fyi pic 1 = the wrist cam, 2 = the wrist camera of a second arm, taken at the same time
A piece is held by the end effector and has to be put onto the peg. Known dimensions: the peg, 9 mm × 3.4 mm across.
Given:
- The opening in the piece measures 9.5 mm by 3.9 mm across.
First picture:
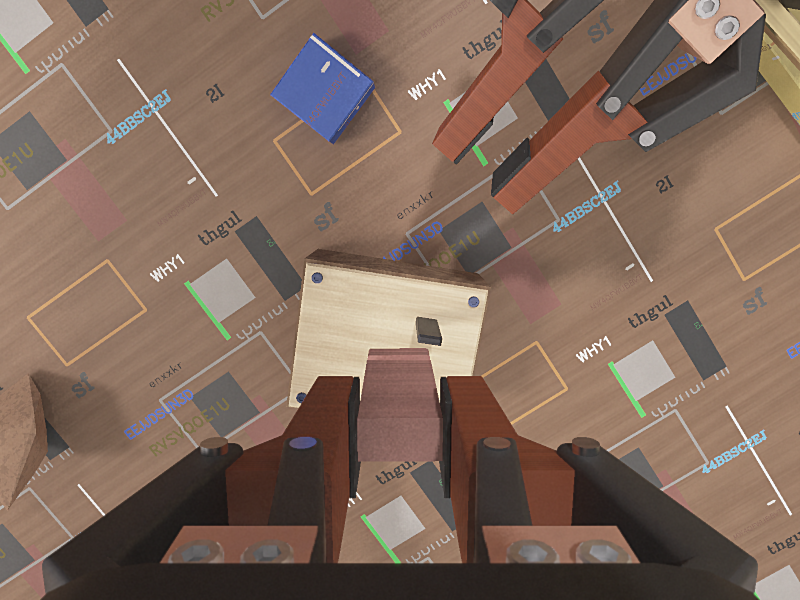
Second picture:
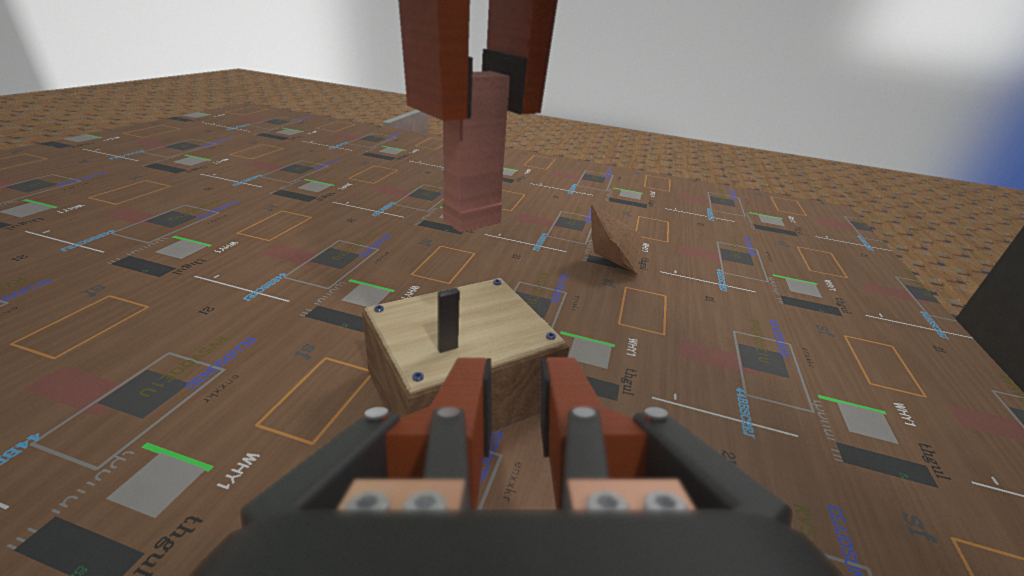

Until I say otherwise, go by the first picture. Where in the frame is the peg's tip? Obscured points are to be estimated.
(430, 340)

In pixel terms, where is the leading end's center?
(398, 368)

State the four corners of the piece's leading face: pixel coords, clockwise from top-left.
(368, 348), (428, 347), (428, 388), (369, 388)

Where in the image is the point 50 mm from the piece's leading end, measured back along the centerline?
(400, 433)

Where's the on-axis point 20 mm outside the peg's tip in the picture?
(433, 356)

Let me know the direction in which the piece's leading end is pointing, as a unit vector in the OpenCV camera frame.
[-0.01, -0.19, 0.98]

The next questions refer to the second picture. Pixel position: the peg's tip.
(448, 290)

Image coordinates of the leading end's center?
(472, 221)

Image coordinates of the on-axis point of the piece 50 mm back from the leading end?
(476, 85)

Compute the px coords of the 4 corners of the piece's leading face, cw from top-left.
(441, 220), (481, 210), (501, 222), (461, 233)

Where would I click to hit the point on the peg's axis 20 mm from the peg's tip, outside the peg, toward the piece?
(449, 247)

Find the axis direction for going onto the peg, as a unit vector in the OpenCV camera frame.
[-0.09, 0.84, 0.54]

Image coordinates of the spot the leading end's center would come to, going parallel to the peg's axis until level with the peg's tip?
(469, 281)

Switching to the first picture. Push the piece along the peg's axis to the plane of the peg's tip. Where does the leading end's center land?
(398, 345)

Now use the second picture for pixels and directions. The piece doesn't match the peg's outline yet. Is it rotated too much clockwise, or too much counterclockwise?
It's rotated too much counterclockwise.

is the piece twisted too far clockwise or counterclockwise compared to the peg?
counterclockwise

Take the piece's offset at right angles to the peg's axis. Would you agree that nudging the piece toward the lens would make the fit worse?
No
